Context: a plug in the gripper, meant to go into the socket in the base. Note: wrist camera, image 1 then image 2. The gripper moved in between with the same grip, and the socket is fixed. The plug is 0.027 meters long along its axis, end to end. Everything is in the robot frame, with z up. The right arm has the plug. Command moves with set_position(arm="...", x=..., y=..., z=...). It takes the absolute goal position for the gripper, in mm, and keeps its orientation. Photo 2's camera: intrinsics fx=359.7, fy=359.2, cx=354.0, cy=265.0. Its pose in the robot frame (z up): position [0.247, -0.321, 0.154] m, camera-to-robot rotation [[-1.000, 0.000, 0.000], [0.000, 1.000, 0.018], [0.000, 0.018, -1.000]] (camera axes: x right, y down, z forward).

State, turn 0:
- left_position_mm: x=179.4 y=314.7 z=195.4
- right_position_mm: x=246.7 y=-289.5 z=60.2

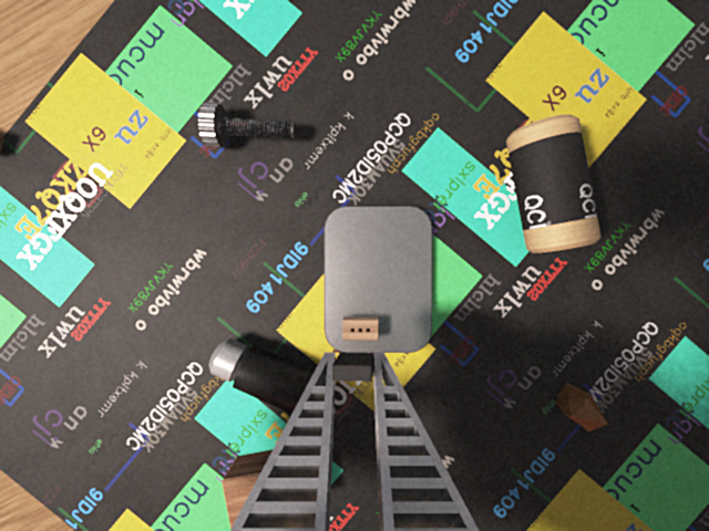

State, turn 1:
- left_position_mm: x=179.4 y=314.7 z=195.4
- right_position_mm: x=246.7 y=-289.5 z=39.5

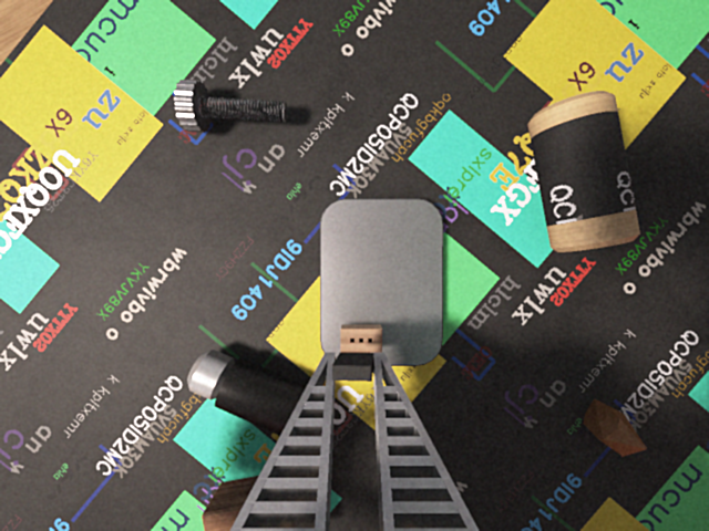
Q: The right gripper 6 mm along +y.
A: set_position(arm="right", x=246.7, y=-283.5, z=39.5)
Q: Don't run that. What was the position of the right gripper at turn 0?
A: x=246.7 y=-289.5 z=60.2
